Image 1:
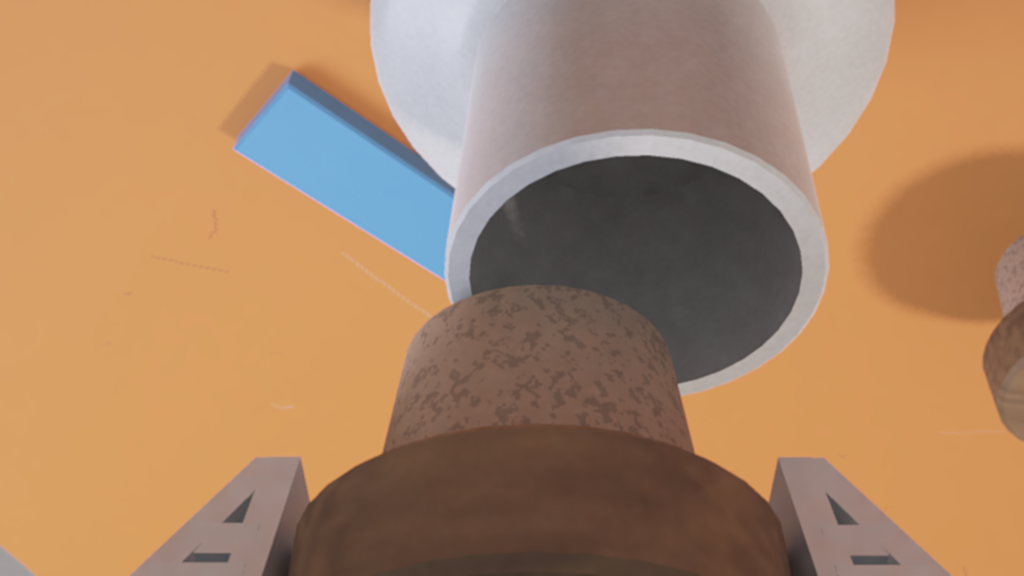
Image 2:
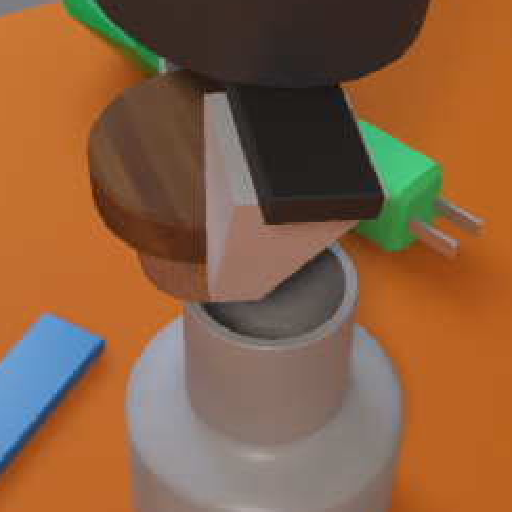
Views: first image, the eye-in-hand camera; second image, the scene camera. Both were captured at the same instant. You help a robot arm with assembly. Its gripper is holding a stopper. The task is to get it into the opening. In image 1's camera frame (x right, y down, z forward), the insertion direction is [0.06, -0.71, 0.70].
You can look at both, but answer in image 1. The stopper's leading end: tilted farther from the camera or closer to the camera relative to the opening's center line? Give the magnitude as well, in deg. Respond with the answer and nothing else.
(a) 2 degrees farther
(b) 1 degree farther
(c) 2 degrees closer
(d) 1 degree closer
c
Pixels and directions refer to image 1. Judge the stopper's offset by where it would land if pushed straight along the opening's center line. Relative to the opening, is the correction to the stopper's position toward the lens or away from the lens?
Toward the lens
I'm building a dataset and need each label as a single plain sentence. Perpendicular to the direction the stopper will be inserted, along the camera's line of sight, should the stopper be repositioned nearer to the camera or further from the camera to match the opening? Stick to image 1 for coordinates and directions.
It should be repositioned nearer to the camera.
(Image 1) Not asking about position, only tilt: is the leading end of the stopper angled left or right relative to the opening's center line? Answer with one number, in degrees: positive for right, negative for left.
-3
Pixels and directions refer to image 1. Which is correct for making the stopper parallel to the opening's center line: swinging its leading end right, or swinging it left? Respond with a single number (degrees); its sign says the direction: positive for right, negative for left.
+3
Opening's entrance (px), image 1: [633, 285]
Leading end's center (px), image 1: [537, 375]
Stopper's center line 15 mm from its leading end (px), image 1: [538, 495]
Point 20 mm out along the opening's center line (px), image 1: [638, 448]
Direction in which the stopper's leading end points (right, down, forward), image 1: [0.01, -0.74, 0.68]
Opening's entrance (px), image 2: [270, 280]
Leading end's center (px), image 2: [205, 250]
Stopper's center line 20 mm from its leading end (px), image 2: [202, 188]
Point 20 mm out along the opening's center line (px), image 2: [272, 215]
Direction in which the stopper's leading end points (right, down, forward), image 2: [-0.01, 0.70, 0.72]
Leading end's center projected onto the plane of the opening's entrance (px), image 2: [205, 256]
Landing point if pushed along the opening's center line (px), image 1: [538, 361]
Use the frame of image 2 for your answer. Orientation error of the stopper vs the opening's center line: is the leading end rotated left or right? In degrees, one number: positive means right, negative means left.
+1
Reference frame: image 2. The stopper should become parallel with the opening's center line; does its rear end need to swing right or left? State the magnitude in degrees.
1 degree right
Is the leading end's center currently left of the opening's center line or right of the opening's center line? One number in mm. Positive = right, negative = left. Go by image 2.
-14
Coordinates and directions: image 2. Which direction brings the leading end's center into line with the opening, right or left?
Right
